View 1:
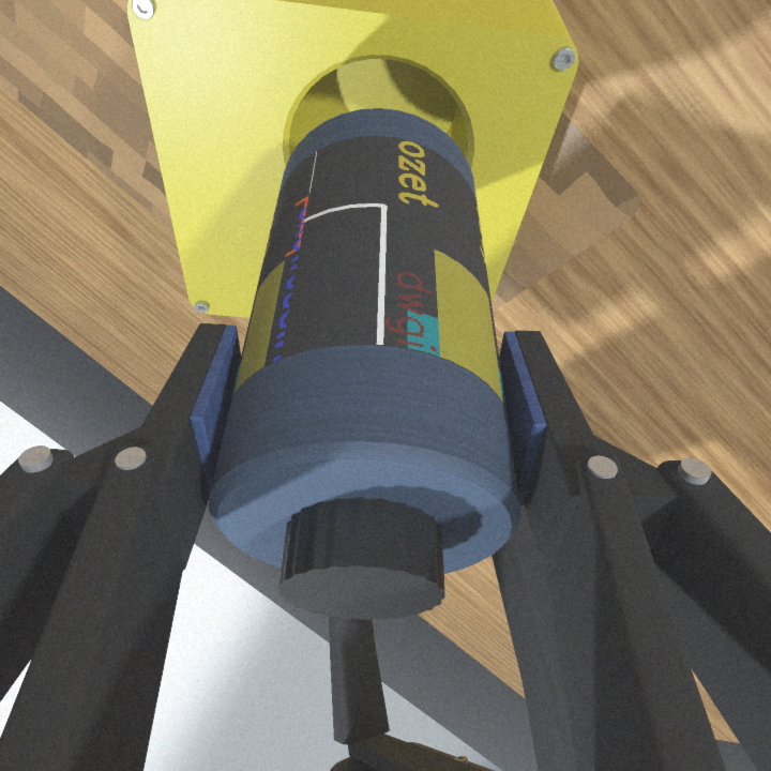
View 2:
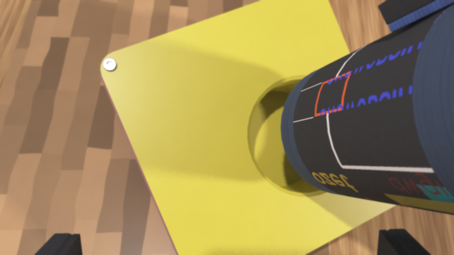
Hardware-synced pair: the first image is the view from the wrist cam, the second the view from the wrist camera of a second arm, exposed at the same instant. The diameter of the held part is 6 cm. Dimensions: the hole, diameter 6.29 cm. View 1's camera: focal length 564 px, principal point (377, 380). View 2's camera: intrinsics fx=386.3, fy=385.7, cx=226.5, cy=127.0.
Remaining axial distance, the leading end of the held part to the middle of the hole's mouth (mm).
30 mm
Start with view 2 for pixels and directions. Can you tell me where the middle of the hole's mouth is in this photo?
(306, 135)
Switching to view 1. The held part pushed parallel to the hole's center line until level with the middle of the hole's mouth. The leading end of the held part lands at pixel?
(379, 148)
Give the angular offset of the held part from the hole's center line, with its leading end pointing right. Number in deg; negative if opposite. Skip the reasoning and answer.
1
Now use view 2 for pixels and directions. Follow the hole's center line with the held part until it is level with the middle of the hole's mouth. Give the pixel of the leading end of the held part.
(310, 133)
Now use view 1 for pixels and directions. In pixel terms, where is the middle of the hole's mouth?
(378, 156)
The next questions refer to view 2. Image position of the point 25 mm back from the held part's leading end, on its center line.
(370, 125)
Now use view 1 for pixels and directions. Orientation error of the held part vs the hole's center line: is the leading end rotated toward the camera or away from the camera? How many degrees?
0°
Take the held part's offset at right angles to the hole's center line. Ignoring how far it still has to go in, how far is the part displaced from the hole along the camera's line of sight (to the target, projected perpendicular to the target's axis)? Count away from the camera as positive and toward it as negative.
-3 mm
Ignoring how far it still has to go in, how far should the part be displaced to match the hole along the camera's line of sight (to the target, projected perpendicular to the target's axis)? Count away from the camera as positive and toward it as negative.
+3 mm
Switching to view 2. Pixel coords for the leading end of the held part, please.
(338, 129)
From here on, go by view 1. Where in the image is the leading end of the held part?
(378, 200)
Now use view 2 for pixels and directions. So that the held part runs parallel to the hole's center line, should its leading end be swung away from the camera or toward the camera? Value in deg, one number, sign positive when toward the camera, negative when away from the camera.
0
